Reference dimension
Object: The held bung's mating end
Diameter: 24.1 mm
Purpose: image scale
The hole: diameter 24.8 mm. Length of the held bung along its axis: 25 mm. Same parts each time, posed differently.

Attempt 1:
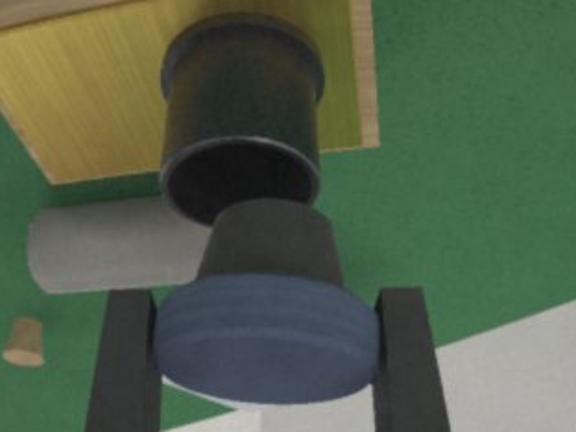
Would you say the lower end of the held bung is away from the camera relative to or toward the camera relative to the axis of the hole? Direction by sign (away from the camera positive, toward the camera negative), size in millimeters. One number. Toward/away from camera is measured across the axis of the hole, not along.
-0.4
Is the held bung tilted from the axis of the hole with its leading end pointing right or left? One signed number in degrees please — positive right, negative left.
4
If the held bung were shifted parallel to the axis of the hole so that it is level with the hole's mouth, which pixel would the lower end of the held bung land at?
[273, 188]
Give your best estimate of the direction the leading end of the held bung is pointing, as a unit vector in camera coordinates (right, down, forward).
[0.04, -0.89, 0.46]

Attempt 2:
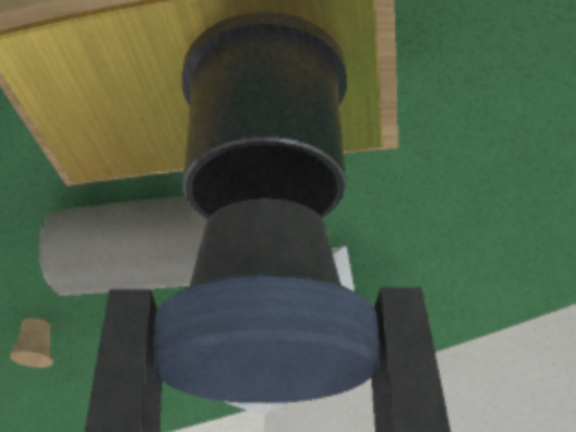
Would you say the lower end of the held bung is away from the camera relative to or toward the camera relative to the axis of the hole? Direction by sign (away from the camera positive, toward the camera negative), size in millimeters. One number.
0.0
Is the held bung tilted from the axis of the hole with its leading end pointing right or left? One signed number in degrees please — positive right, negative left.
0
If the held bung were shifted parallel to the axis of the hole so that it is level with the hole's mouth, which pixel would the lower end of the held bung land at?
[264, 191]
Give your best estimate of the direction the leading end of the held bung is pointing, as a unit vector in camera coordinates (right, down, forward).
[-0.03, -0.90, 0.44]

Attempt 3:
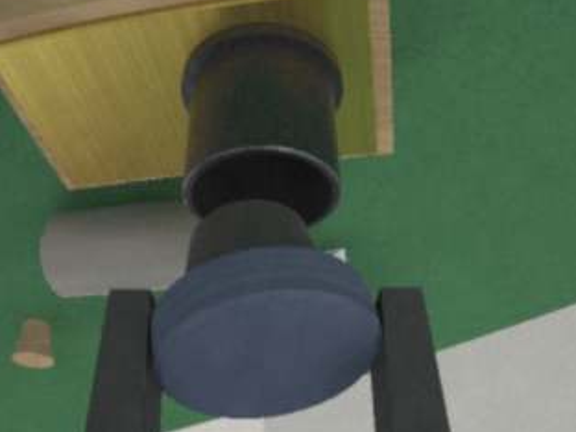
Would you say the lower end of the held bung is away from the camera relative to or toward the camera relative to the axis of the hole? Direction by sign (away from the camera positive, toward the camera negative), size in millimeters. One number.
0.3
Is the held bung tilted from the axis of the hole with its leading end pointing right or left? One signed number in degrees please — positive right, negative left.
-8
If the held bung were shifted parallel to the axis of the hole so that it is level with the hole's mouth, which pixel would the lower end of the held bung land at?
[248, 198]
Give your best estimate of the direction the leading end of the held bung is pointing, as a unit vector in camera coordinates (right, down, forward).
[-0.17, -0.76, 0.63]

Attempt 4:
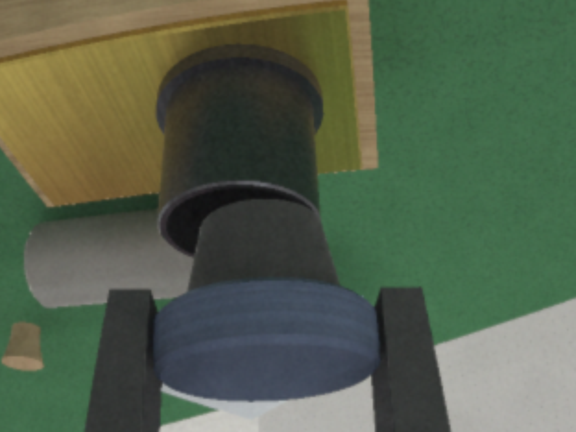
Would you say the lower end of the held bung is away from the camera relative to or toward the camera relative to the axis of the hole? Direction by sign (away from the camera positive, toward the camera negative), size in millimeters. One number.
-3.7
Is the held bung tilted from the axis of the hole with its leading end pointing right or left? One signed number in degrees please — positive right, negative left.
-1
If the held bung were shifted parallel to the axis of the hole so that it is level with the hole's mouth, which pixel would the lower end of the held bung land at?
[261, 217]
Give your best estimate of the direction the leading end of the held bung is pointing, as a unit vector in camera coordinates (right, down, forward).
[-0.06, -0.91, 0.42]

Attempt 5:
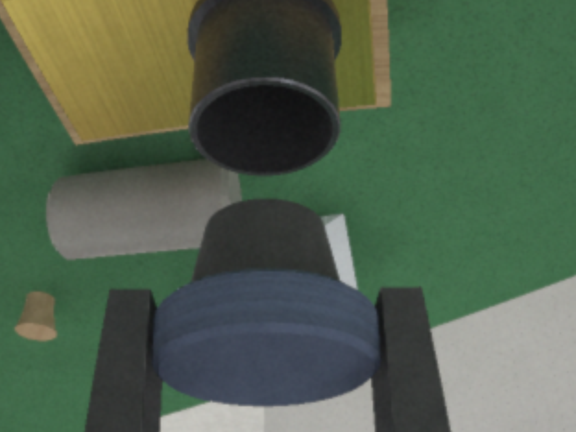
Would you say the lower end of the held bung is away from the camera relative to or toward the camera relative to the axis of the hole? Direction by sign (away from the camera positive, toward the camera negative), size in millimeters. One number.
0.0
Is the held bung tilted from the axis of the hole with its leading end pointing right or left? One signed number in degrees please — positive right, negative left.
0
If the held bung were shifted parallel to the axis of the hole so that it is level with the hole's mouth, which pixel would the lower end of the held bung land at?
[264, 132]
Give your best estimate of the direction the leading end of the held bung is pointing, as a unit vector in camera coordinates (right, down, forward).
[-0.03, -0.88, 0.48]

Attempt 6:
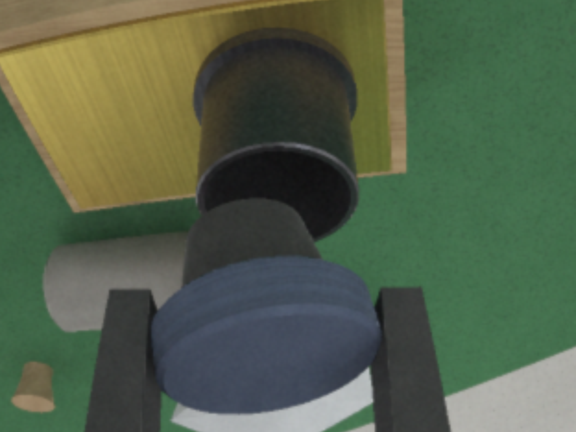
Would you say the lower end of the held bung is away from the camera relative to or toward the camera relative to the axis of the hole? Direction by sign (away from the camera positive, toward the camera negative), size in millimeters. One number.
2.0
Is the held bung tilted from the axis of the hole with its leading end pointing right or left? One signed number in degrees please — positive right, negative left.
-9
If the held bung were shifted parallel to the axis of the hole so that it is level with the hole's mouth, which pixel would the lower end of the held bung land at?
[245, 209]
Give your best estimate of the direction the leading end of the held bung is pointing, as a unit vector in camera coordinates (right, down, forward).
[-0.20, -0.81, 0.55]

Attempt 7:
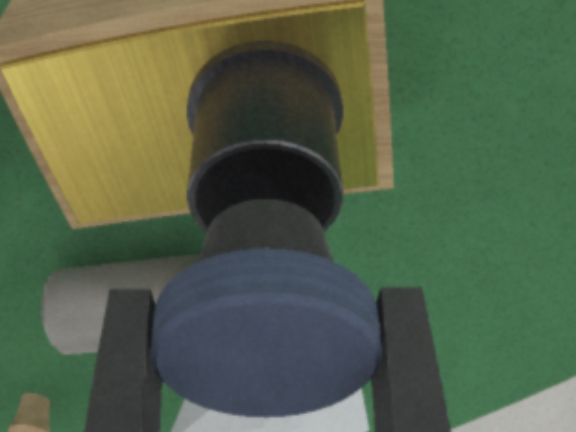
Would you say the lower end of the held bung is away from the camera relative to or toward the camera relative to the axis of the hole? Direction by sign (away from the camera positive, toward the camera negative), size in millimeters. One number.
0.2
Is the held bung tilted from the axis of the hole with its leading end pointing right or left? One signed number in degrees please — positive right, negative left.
0
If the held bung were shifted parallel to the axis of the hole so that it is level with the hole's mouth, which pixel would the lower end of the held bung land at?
[265, 202]
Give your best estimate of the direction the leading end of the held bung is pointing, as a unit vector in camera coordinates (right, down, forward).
[-0.03, -0.77, 0.64]
